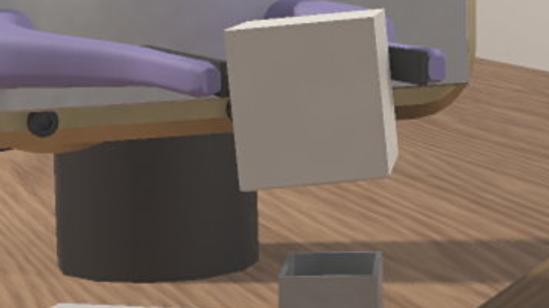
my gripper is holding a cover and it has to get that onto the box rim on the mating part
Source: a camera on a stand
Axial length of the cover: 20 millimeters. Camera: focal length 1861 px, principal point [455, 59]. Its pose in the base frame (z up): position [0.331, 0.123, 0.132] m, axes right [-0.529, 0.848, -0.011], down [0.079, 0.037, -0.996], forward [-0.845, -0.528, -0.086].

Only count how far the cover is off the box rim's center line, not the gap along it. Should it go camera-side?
No.
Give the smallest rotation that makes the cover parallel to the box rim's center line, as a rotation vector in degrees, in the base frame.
[-5, -2, 0]
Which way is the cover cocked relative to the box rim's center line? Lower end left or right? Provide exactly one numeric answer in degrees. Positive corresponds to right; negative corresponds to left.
5
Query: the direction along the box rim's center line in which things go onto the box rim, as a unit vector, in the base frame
[0.00, 0.00, -1.00]
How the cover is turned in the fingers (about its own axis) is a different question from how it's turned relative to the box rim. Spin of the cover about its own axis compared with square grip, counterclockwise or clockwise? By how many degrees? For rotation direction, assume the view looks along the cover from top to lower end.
Clockwise, 29 degrees
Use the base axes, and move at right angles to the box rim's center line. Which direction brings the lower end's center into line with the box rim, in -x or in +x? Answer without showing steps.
-x
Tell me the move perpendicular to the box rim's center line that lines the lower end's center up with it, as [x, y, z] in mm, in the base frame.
[-2.8, -0.8, 0.0]
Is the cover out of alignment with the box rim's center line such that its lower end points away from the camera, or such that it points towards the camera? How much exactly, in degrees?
Towards, 1 degree
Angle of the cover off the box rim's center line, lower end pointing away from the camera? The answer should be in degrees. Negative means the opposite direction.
-1
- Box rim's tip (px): [332, 263]
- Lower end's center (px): [323, 173]
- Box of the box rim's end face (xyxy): [278, 250, 382, 277]
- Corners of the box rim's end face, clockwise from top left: [289, 252], [382, 250], [377, 276], [278, 277]
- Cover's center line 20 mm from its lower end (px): [307, 21]
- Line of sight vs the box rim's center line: 79 degrees
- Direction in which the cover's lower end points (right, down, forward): [0.09, 0.99, 0.07]
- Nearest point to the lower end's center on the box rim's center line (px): [330, 170]
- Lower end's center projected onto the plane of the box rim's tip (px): [324, 268]
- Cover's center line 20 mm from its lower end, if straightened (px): [320, 21]
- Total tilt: 5 degrees
